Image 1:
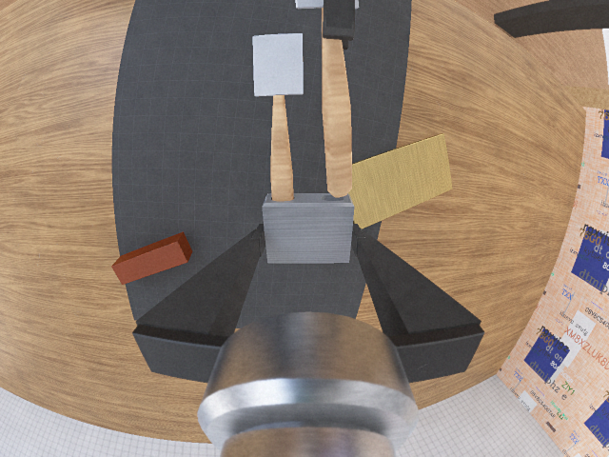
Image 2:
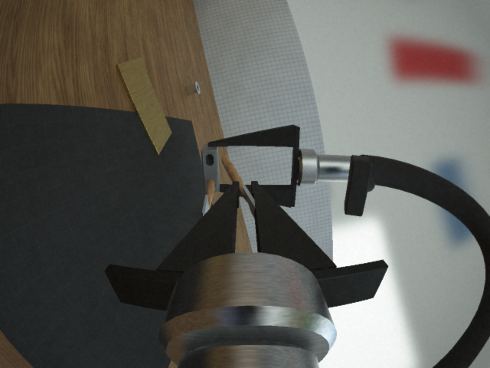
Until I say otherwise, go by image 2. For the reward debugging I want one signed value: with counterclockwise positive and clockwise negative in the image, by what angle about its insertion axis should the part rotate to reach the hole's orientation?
-17°
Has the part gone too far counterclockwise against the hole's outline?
Yes
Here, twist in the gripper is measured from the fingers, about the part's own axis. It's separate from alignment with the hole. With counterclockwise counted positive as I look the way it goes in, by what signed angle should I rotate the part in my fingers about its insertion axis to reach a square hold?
-16°
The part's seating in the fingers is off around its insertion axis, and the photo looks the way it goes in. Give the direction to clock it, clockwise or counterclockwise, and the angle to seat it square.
clockwise, 16°
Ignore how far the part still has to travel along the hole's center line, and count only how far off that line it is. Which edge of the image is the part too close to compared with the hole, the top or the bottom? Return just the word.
top
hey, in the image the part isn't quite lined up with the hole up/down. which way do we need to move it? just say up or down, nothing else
down
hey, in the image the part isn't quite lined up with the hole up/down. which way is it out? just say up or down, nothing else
up
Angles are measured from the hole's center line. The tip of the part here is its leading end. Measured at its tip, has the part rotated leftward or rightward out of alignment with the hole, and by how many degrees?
Leftward, 11°
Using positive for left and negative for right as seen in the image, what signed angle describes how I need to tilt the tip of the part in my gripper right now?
-11°
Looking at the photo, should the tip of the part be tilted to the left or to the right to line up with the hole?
To the right.
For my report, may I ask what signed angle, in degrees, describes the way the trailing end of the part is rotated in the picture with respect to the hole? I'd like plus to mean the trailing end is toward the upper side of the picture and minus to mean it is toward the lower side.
-5°
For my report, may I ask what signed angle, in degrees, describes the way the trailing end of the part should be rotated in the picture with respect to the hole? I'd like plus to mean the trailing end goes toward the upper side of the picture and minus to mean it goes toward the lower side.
+5°
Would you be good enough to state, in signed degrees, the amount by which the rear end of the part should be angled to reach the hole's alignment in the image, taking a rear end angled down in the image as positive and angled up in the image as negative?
-5°
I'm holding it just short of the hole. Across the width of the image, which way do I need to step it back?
To the left.
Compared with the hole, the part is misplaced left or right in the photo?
Right
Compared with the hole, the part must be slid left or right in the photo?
Left
